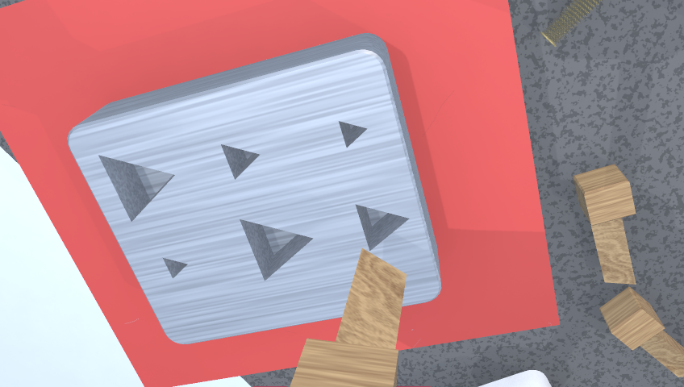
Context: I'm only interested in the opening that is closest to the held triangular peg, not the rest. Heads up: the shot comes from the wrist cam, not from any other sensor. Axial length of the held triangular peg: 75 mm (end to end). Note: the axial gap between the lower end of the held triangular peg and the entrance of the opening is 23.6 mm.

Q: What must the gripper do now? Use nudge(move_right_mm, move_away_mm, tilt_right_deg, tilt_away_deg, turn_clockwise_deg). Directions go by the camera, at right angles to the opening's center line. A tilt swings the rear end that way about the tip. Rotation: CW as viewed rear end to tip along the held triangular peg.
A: nudge(-0.6, -4.9, 5, -1, -16)
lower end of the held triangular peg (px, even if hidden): (376, 269)
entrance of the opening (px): (378, 225)
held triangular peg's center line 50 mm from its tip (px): (353, 371)
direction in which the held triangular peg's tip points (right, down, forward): [0.18, -0.46, 0.87]
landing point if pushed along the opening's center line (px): (379, 236)
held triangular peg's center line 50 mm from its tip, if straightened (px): (370, 370)
